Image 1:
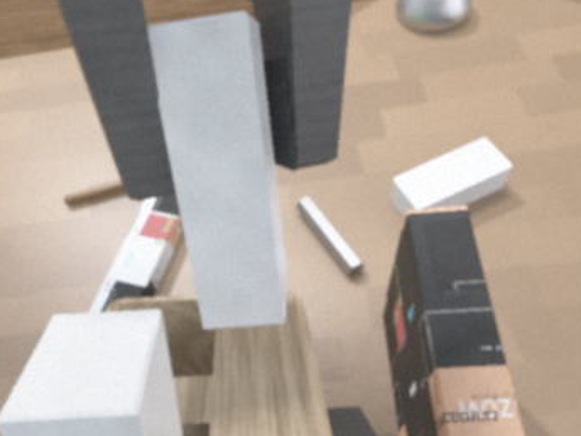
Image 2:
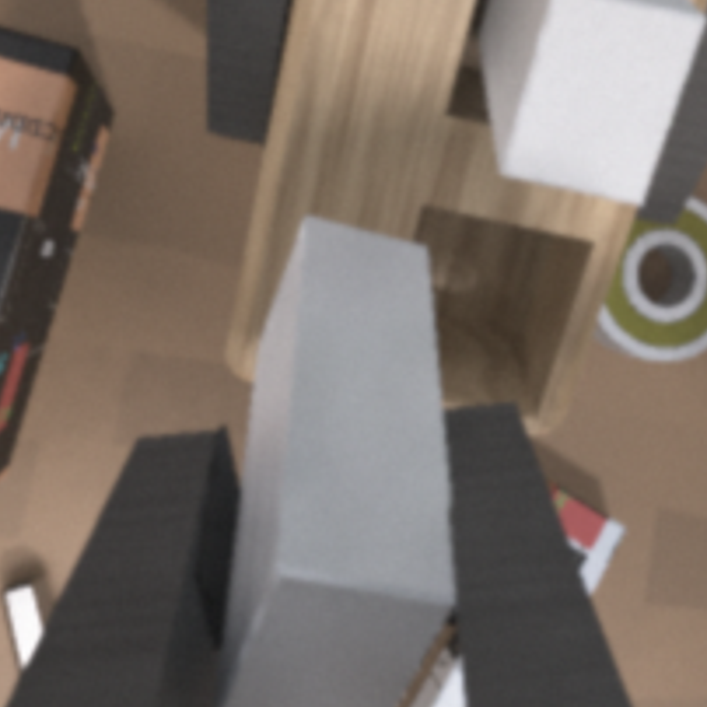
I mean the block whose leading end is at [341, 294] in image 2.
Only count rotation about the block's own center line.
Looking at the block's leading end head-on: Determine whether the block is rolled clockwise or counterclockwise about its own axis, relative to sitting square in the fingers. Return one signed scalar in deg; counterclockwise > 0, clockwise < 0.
24

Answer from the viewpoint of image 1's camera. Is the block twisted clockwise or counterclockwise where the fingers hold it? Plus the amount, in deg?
Clockwise, 24°
